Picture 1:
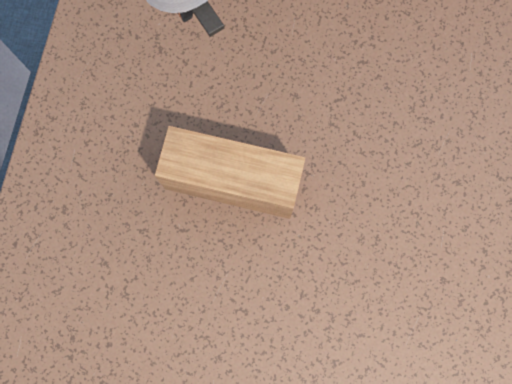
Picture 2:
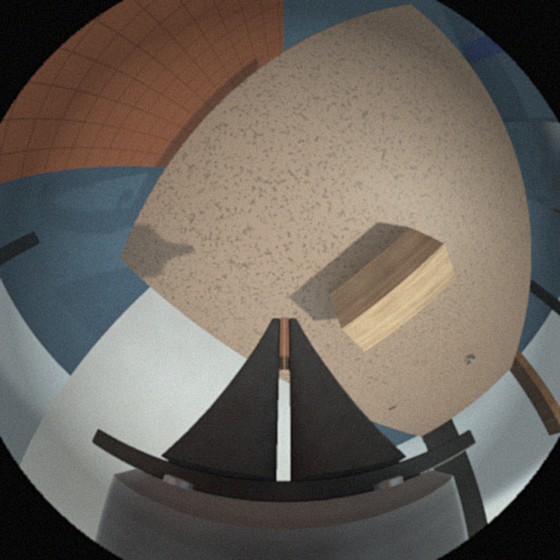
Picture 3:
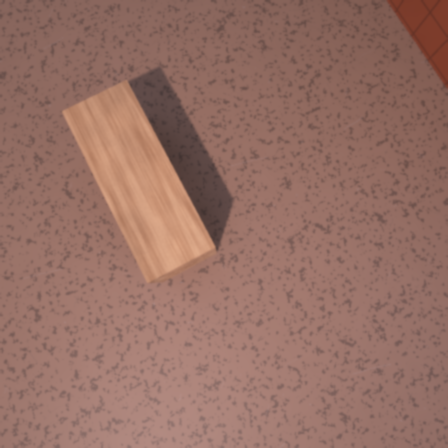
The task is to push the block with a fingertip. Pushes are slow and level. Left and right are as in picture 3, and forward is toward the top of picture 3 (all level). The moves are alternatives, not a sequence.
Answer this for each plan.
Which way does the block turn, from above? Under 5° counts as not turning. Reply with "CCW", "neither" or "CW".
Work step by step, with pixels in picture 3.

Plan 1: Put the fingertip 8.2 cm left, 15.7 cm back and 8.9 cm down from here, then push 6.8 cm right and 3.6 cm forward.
Center of mass: (146, 188)
Path: (109, 274) to (211, 220)
Looking along the push, its line passes 4.1 cm right of the center of mass.
Pushing on the right turns it counterclockwise.
Answer: CCW

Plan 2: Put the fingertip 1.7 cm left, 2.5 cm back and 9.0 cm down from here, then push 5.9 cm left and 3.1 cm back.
Center of mass: (146, 188)
Path: (207, 90) to (125, 131)
Looking along the push, its line passes 4.5 cm right of the center of mass.
Pushing on the right turns it counterclockwise.
Answer: CCW

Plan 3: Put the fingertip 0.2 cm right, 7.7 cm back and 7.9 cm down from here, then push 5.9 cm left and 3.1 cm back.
Center of mass: (146, 188)
Path: (234, 155) to (145, 200)
Looking along the push, its line passes 1.0 cm left of the center of mass.
Pushing on the left turns it clockwise.
Answer: CW

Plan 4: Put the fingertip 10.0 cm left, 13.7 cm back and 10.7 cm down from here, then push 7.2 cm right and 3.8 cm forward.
Center of mass: (146, 188)
Path: (93, 246) to (193, 194)
Looking along the push, its line passes 1.5 cm right of the center of mass.
Pushing on the right turns it counterclockwise.
Answer: CCW

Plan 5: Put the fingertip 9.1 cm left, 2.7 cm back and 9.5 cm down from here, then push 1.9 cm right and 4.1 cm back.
Center of mass: (146, 188)
Path: (106, 96) to (130, 150)
Looking along the push, its line passes 0.1 cm left of the center of mass.
That leaves almost no lever to turn it.
Answer: neither

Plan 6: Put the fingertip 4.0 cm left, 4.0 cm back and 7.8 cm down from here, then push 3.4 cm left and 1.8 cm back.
Center of mass: (146, 188)
Path: (173, 101) to (123, 126)
Looking along the push, its line passes 4.3 cm right of the center of mass.
Pushing on the right turns it counterclockwise.
Answer: CCW
